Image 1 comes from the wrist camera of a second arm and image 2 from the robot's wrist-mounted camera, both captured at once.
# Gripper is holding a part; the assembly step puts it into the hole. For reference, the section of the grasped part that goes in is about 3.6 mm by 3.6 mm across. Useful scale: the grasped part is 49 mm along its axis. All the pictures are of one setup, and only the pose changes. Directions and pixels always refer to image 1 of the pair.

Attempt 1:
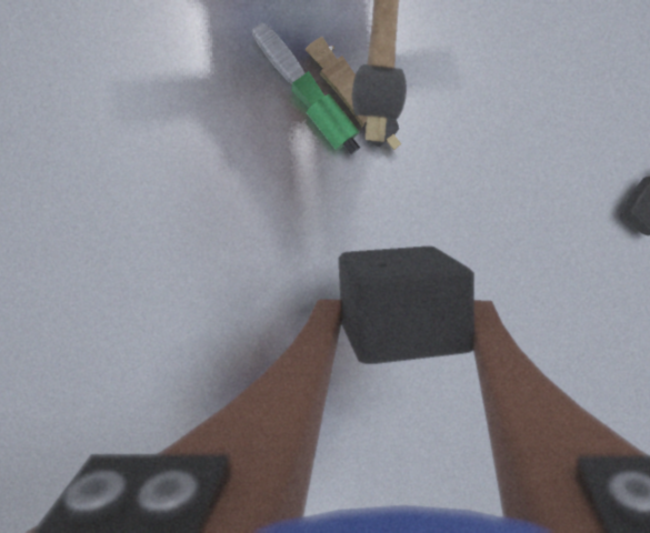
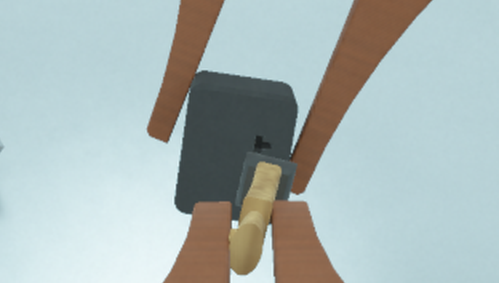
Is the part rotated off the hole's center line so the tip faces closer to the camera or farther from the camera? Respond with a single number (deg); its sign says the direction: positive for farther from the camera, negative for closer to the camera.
1

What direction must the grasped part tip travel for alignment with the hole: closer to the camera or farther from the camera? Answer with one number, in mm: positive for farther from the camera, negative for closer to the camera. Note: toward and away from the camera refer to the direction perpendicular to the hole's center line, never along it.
1.6
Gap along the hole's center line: 26.8 mm

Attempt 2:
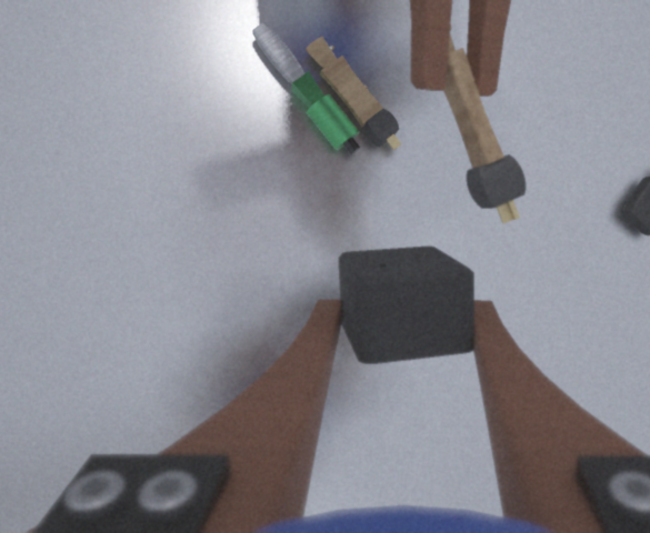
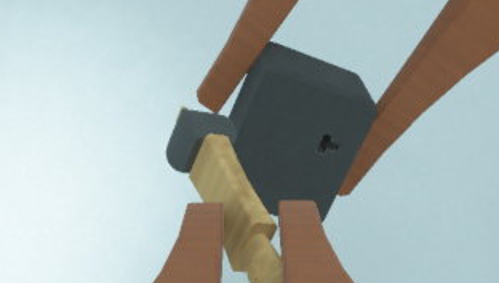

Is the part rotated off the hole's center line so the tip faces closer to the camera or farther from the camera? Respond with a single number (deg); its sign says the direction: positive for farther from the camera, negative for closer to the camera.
0

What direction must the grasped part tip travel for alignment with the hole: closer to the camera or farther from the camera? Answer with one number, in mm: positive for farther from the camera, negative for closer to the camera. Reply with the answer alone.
-10.5
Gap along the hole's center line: 7.7 mm

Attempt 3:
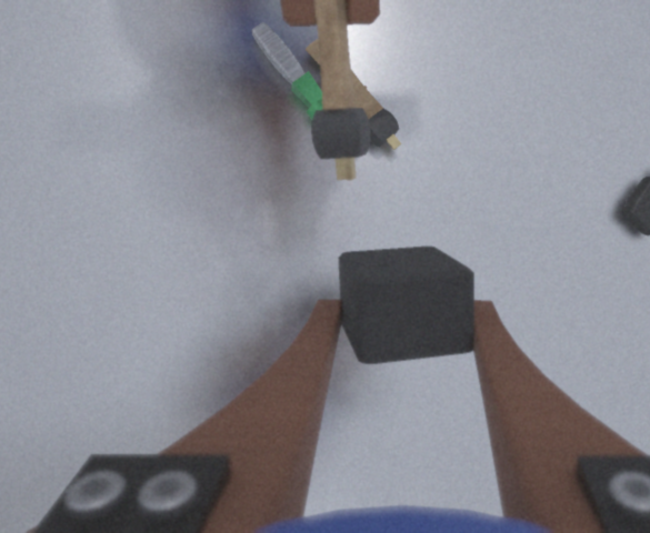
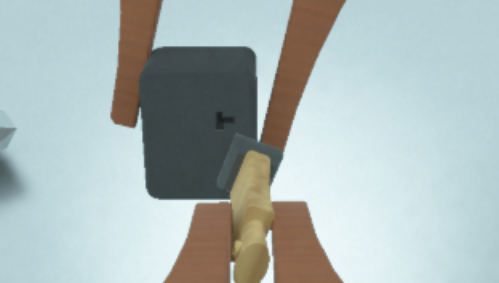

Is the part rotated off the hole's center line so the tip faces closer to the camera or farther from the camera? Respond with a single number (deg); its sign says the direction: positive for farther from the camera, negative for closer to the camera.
2

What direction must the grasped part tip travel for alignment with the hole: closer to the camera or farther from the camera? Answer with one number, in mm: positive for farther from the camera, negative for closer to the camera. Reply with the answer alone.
1.4
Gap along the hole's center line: 18.9 mm
